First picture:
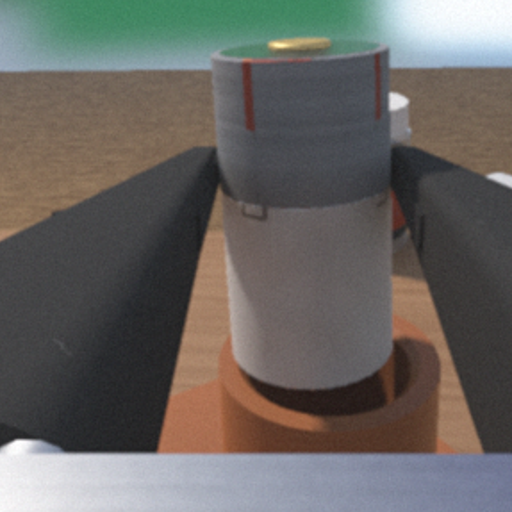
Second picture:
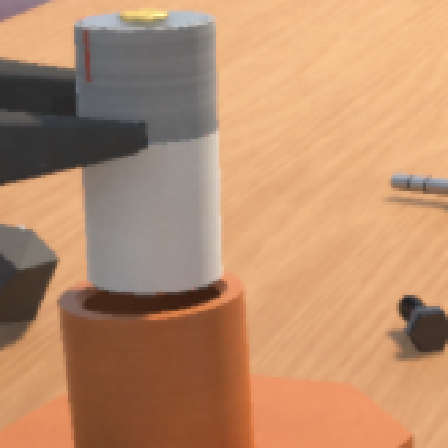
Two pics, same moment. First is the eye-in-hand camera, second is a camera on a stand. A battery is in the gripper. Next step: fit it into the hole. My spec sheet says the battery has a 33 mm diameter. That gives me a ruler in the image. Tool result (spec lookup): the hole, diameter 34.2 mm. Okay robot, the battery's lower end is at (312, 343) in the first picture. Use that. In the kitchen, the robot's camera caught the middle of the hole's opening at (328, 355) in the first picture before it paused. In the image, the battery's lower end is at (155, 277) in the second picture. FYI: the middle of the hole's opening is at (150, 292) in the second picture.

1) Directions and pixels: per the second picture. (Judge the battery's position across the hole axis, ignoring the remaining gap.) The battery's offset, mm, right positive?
1 mm

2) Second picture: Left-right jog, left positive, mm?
1 mm

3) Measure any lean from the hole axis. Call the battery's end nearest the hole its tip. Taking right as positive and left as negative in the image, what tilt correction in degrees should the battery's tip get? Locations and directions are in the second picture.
2.6°

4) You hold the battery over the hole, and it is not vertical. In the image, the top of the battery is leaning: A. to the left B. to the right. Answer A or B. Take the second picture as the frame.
B

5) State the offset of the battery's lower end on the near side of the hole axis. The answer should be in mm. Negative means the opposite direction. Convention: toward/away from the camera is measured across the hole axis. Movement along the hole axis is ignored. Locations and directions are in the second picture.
-3

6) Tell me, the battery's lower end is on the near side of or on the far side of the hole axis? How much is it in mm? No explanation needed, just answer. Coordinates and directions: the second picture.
3 mm to the far side
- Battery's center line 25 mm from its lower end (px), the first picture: (307, 230)
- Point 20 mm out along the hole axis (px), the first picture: (328, 268)
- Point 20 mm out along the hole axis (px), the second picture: (143, 211)
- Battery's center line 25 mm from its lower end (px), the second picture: (150, 174)
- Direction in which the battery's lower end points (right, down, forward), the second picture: [0.04, 0.91, 0.42]
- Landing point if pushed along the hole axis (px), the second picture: (156, 288)
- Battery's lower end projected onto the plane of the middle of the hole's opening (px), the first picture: (312, 355)

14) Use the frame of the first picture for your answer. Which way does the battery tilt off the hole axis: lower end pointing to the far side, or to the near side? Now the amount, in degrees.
2.1° to the near side
